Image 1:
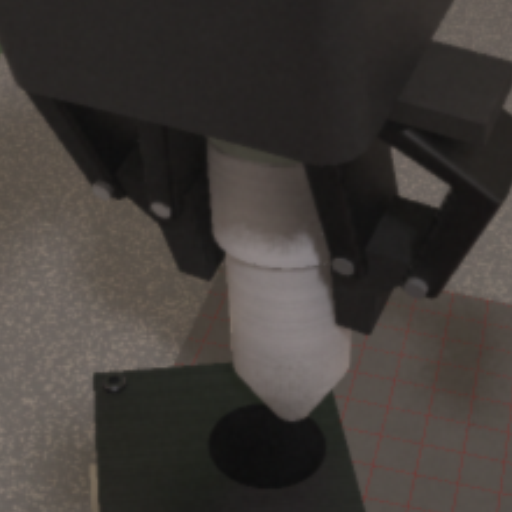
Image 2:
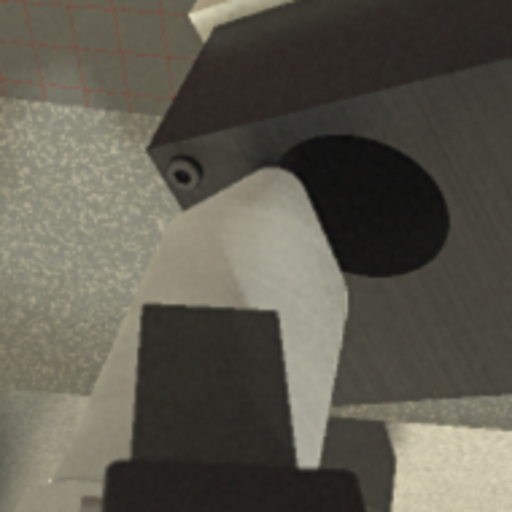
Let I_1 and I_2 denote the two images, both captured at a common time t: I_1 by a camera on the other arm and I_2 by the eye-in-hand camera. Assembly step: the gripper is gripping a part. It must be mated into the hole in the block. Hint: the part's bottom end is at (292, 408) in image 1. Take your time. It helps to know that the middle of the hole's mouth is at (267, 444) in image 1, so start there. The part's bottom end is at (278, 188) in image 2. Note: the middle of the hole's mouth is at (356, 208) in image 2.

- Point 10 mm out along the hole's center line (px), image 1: (268, 415)
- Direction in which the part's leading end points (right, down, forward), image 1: [0.05, 0.71, 0.70]
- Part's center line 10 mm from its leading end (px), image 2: (262, 238)
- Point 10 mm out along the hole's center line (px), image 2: (346, 257)
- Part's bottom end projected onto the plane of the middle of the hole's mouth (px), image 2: (280, 181)
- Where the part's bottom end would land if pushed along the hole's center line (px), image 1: (292, 413)

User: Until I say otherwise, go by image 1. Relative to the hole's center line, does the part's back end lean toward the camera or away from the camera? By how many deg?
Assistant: 2° away

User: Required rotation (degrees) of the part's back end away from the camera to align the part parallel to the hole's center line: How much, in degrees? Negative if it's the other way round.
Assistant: -2

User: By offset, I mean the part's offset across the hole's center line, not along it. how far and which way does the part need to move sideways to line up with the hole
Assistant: 6 mm left

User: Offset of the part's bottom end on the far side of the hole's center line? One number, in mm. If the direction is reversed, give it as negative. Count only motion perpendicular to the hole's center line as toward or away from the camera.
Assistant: 11

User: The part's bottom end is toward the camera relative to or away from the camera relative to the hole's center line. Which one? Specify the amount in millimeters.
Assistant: 11 mm away

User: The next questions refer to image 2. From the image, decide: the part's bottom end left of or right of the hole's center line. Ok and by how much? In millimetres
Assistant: 13 mm left

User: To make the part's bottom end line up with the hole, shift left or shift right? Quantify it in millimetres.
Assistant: 13 mm right
